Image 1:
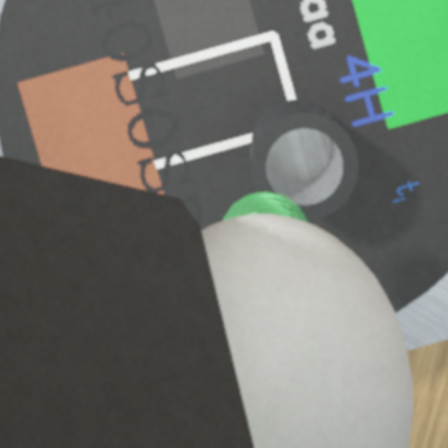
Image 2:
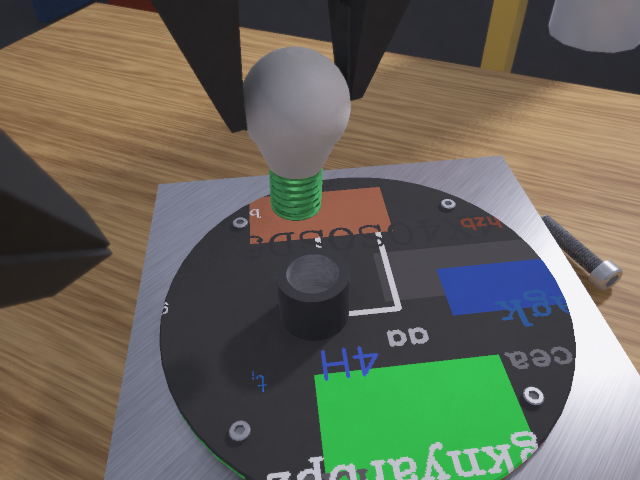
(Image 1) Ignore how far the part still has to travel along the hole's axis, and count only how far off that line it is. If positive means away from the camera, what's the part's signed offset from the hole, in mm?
+3.7 mm

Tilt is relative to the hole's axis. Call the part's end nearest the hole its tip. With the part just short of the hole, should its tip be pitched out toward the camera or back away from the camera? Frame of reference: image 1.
Out toward the camera

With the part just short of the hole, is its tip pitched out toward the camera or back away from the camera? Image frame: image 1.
Back away from the camera

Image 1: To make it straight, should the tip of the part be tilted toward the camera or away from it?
The tip should be tilted 3° toward the camera.

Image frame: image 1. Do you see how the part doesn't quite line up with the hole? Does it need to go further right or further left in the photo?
It needs to go further right.

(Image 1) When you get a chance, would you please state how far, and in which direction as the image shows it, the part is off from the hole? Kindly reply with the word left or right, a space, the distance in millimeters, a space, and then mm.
left 9.1 mm
